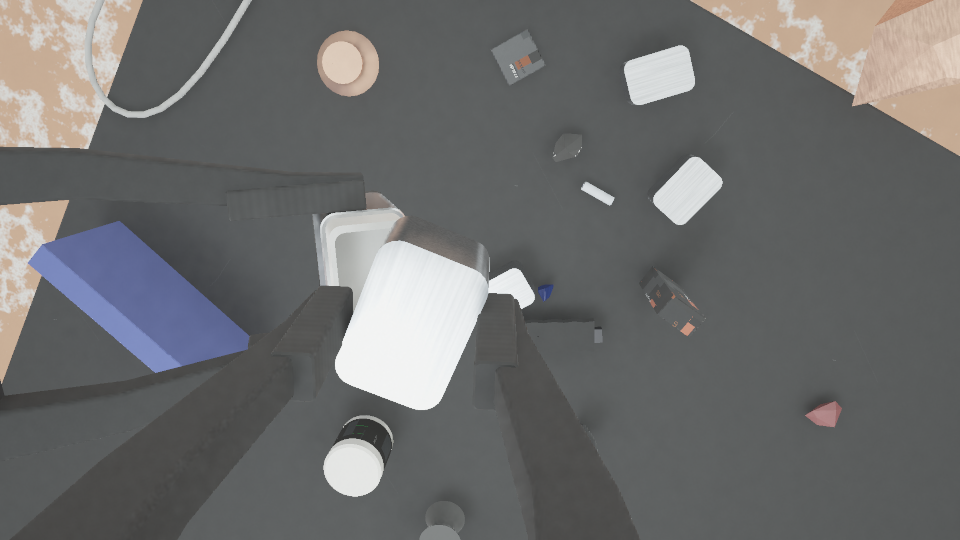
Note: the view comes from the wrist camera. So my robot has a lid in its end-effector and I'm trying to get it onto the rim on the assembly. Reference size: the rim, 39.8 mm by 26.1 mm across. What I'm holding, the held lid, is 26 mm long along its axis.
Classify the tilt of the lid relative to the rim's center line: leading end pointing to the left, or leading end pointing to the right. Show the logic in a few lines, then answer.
Leading end at (420, 294)
20 mm back along its center line: (412, 319)
If it were straight, that would be at (436, 314)
The difference has a component of 22.8 px to the left
At about 3.55 px/mm, that's 22.8 / 3.55 = 6.4 mm
Its back end leans asin(6.4 / 20) = 19° that way, so its leading end points to the right
=> Right

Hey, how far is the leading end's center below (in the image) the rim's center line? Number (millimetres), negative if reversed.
-1.4

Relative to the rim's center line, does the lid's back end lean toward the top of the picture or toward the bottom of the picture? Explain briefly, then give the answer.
Leading end at (420, 294)
20 mm back along its center line: (412, 319)
If it were straight, that would be at (436, 314)
The difference has a component of 4.1 px toward the bottom of the picture
At about 3.42 px/mm, that's 4.1 / 3.42 = 1.2 mm
Its back end leans asin(1.2 / 20) = 3° that way, so its leading end points toward the top of the picture
=> Down

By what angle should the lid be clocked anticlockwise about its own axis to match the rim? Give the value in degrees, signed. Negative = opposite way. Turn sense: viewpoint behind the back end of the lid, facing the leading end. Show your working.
Across its leading end, its midline runs from (372, 275) to (467, 312)
Matched to the rim, that would run from (369, 295) to (471, 293)
So it's rolled about 25° clockwise
=> 25

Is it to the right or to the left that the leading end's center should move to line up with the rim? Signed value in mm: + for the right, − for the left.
-10.7

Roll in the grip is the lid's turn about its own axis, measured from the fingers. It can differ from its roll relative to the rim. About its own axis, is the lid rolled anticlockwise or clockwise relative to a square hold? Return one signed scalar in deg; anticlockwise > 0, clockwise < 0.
-21

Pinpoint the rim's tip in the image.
(374, 282)

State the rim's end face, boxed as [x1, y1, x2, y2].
[328, 219, 417, 344]

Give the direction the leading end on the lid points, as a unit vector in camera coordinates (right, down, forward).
[0.02, -0.32, 0.95]

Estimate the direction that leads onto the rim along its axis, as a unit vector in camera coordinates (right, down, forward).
[-0.30, -0.25, 0.92]

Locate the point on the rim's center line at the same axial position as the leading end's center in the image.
(385, 301)

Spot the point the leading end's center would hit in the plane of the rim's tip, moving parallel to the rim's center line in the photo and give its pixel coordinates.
(406, 275)
